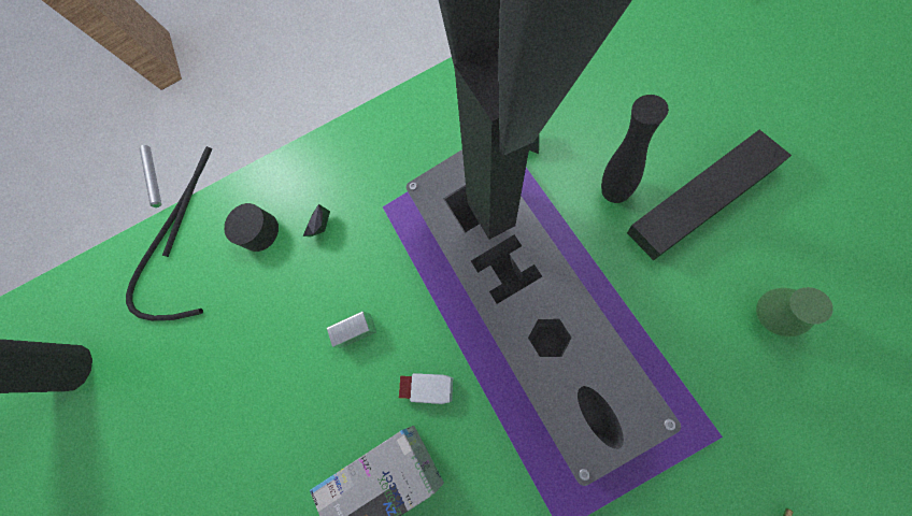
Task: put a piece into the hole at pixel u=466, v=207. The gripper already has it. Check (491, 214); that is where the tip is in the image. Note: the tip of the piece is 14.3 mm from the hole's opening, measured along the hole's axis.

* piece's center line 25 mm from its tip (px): (491, 197)
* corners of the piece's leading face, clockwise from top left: (467, 203), (493, 190), (515, 226), (489, 239)
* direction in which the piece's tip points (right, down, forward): [0.07, 0.31, 0.95]
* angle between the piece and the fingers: 5°
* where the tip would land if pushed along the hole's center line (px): (493, 222)
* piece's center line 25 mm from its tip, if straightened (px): (486, 199)
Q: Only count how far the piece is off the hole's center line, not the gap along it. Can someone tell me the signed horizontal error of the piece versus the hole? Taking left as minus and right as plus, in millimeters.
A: +13.7 mm
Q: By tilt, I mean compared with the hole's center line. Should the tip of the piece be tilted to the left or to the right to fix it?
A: The tip should be tilted to the right.
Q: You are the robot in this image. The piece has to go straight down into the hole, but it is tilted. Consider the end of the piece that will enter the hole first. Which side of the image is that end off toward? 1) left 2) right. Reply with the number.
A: 1
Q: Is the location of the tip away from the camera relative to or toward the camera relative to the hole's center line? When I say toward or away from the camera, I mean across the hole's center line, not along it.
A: toward
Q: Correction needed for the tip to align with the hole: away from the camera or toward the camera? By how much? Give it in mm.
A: 17.3 mm away
